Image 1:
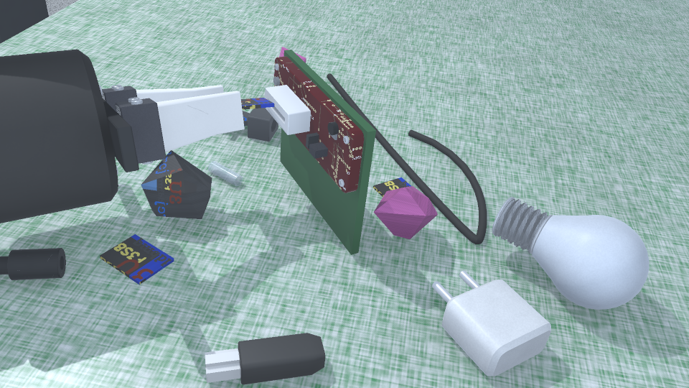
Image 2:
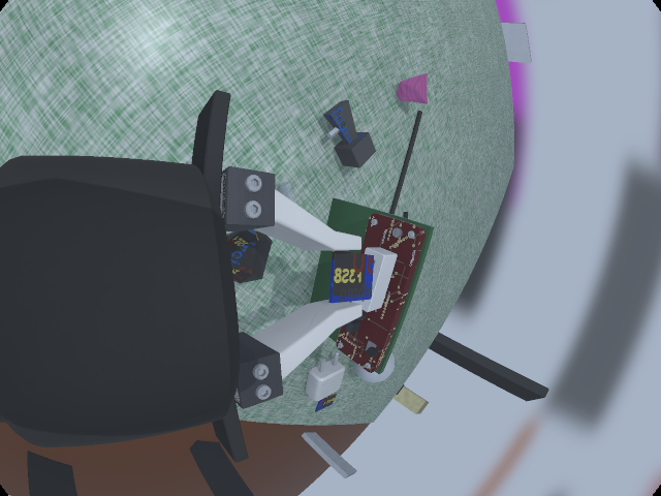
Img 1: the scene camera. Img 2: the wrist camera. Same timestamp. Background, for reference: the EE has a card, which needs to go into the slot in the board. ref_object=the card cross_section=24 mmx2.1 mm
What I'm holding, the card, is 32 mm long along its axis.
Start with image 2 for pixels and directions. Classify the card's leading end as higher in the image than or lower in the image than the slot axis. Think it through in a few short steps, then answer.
Leading end at (371, 277), slot at (366, 280)
Gap along the axis ≈ 2.8 mm
Pushed straight in, it lands at (374, 276)
Its miss has a component of 2.5 px up in the image
Scale that way ≈ 1.77 px/mm
Offset = 2.5 / 1.77 = 1.4 mm
So: higher
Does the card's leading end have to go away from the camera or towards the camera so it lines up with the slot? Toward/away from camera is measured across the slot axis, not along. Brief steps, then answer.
Image 2: leading end at (371, 277), slot at (366, 280)
Image 1: leading end at (269, 102), slot at (275, 110)
Let g be the gap along the axis, d the offset away from image 2's camera, and s the offset downward in image 2
s ≈ -1.4 mm
In image 2 it looks -2.8 mm out along the axis: 0.62 g + 0.79 d + 0.01 s = -2.8
In image 1 it looks 3.1 mm out along the axis: 0.94 g - 0.35 s = 3.1
Solving: g = 2.8 mm, d = -5.7 mm
So: away
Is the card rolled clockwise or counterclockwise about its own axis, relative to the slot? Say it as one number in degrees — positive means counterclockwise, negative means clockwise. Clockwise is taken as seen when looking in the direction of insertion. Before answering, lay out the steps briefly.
Across its leading end, its midline runs from (370, 298) to (372, 255)
Matched to the slot, that would run from (364, 296) to (378, 256)
So it's rolled about 19° counterclockwise
So: 19
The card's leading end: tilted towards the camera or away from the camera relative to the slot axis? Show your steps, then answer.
Leading end at (371, 277)
30 mm back along its center line: (334, 276)
If it were straight, that would be at (332, 283)
The difference has a component of 2.9 px towards the camera
At about 1.53 px/mm, that's 2.9 / 1.53 = 1.9 mm
Its tail end leans asin(1.9 / 30) = 4° that way, so its leading end points away from the camera
So: away
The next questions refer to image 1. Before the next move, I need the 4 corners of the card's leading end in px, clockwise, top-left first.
(263, 97), (274, 103), (274, 106), (264, 100)
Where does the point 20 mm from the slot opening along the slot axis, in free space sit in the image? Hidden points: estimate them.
(243, 116)
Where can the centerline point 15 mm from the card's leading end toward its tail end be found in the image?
(243, 104)
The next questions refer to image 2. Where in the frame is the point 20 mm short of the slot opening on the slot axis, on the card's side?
(343, 284)
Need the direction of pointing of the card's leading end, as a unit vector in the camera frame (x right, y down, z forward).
[0.68, 0.10, 0.73]
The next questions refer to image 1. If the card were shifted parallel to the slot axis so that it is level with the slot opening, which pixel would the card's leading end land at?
(273, 101)
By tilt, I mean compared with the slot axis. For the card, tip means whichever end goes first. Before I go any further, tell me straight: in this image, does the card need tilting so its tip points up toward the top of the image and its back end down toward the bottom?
Yes
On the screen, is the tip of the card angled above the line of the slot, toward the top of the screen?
No
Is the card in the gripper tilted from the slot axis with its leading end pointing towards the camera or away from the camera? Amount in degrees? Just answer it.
towards, 6 degrees
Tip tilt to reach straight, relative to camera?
6° away from the camera.
